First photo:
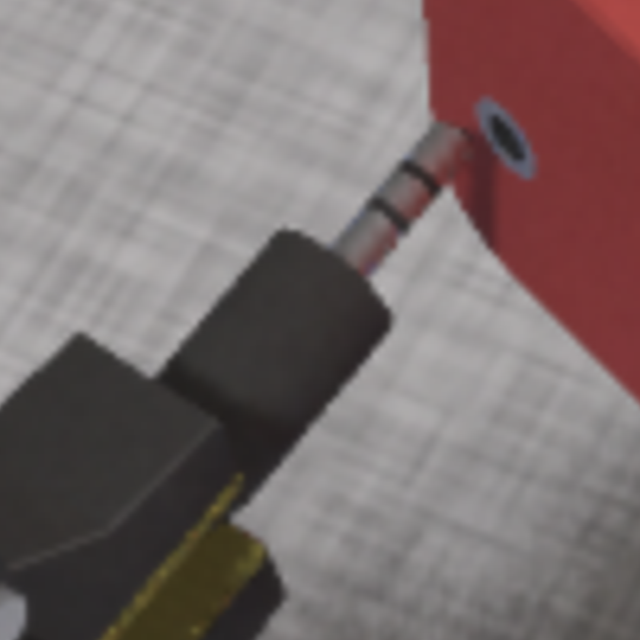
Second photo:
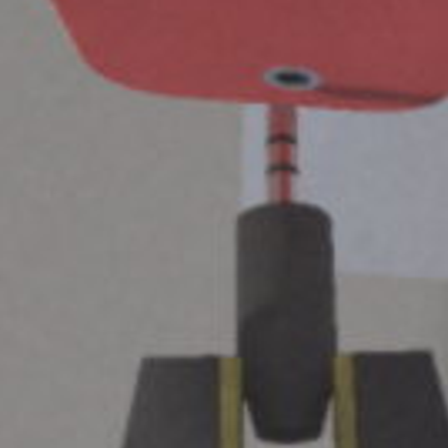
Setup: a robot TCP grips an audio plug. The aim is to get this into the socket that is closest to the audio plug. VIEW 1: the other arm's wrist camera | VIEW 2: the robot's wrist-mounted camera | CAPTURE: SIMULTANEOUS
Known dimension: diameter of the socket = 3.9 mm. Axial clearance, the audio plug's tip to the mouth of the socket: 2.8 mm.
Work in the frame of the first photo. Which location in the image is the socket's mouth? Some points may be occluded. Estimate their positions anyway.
(506, 138)
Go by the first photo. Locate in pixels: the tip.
(457, 133)
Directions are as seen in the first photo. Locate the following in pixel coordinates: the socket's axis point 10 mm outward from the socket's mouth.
(394, 215)
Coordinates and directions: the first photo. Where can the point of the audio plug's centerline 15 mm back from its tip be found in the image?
(324, 292)
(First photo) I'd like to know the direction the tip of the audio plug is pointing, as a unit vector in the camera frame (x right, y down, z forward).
[0.58, -0.76, 0.28]
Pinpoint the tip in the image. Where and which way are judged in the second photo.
(280, 108)
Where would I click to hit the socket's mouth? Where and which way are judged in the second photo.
(292, 78)
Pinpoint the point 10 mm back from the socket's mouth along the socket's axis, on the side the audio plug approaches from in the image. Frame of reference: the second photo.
(284, 168)
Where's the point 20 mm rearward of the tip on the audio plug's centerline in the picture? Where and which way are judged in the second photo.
(285, 276)
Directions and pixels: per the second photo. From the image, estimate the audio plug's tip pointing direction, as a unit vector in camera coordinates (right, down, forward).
[-0.02, -0.94, 0.33]
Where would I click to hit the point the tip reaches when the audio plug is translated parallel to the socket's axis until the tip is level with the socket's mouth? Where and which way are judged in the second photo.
(283, 84)
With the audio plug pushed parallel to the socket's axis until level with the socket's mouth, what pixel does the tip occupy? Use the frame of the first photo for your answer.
(488, 112)
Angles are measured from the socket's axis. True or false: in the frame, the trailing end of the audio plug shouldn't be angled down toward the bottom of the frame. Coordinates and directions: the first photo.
True
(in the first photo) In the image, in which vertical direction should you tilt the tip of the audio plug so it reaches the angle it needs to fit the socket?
Down
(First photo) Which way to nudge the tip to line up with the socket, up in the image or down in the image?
down
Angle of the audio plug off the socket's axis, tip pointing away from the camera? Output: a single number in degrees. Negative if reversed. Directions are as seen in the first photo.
1
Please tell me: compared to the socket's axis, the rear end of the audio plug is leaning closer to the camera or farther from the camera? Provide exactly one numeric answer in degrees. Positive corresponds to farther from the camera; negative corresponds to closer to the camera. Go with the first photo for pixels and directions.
-1
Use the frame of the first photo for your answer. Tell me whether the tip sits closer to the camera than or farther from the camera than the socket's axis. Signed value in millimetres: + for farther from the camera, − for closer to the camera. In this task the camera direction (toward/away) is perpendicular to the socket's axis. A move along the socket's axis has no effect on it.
0.0
